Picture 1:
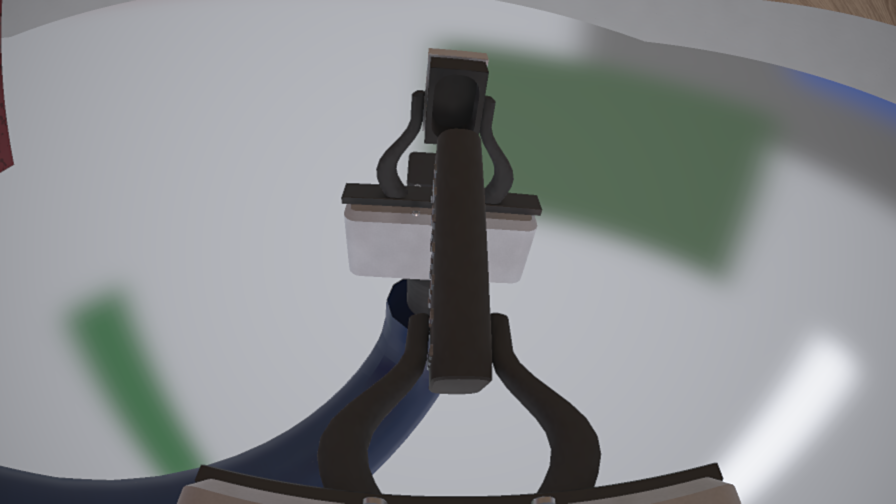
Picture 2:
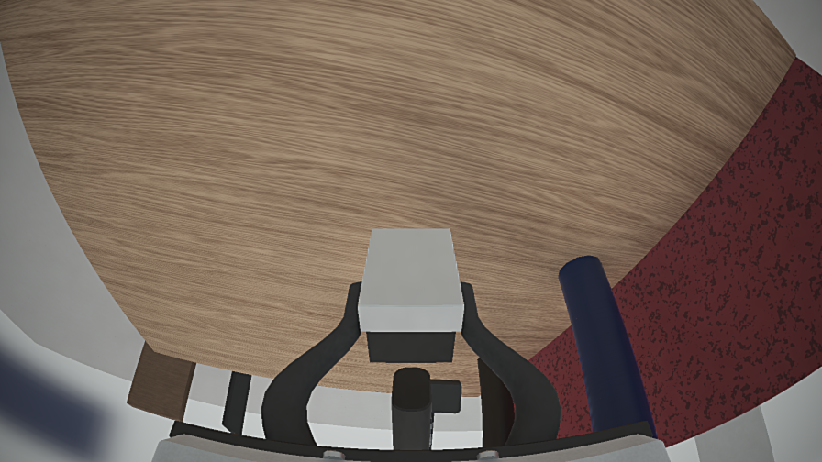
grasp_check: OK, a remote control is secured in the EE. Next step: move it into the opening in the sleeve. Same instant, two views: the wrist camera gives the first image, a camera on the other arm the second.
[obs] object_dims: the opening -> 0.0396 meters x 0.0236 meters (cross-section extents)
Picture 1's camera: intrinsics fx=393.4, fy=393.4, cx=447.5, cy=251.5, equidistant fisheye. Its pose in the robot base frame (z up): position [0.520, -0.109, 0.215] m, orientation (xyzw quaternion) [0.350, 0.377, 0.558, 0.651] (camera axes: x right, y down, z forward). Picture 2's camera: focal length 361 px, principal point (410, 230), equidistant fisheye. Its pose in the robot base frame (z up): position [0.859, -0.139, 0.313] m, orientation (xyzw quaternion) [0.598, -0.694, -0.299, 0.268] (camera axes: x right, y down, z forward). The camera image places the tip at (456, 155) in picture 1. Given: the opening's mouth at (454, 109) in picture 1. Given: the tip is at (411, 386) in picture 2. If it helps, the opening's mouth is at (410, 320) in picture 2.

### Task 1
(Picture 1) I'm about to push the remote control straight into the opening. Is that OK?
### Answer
No. Tilt the remote control's rear end 2° right and 15° toward the camera, pivoting on its tip. Move the remote control 3 mm toward the camera. Then push it straight in.
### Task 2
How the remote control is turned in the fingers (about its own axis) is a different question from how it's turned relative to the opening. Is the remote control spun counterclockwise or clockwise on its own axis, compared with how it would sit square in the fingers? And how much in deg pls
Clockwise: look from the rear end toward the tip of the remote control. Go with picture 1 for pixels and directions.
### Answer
Clockwise, 7°
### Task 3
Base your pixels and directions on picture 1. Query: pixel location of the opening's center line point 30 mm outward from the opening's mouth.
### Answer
(457, 136)
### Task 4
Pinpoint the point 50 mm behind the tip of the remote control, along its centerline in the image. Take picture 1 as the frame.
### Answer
(457, 255)
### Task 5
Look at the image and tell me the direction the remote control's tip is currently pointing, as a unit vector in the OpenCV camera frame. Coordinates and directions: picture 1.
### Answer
[0.00, -0.88, 0.48]
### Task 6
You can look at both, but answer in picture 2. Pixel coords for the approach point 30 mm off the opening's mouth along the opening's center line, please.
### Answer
(410, 366)
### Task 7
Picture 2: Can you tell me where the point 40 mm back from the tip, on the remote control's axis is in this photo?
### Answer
(411, 441)
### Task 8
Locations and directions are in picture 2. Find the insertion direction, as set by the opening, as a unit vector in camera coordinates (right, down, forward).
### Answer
[0.00, -0.87, -0.49]
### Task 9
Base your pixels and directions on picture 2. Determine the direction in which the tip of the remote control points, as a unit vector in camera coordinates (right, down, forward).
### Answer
[0.00, -0.97, -0.24]
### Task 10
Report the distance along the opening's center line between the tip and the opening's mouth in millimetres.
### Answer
43 mm
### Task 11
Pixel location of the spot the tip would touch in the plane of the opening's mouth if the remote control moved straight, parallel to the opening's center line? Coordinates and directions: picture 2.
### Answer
(411, 325)
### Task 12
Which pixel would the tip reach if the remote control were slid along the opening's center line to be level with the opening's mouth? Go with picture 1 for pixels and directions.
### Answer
(453, 113)
